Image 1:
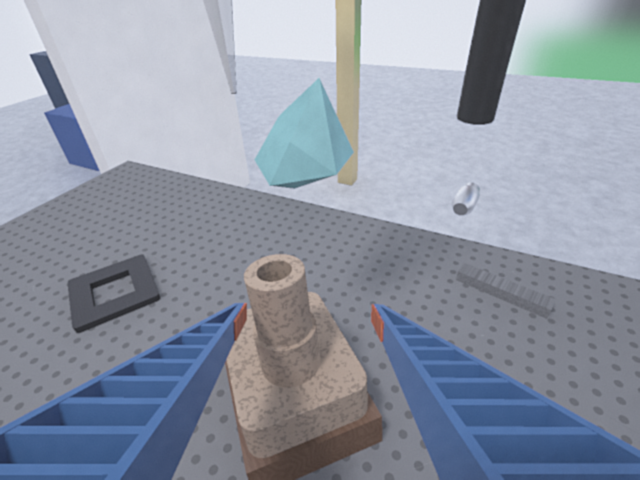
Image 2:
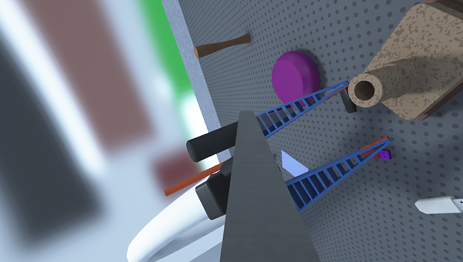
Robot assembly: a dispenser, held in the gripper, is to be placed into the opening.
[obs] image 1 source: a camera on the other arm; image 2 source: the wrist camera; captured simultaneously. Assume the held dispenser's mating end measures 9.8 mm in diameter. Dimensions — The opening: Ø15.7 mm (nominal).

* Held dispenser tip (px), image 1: (233, 93)
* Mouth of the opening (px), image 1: (274, 270)
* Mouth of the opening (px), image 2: (363, 90)
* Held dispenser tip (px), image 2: (297, 108)
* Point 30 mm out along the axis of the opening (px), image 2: (339, 99)
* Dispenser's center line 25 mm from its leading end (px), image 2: (264, 121)
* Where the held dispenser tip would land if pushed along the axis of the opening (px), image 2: (366, 84)
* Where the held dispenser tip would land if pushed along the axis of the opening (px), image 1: (267, 266)

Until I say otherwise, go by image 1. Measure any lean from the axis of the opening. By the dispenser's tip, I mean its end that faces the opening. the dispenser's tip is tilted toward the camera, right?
no

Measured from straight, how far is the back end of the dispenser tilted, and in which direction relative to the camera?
3.7°, toward the camera

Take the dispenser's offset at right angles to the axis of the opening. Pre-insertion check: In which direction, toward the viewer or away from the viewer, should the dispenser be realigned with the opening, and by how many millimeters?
Toward the viewer, 4.6 mm

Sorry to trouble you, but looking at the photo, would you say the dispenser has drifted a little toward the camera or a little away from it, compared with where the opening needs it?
away

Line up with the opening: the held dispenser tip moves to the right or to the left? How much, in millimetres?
2.5 mm right
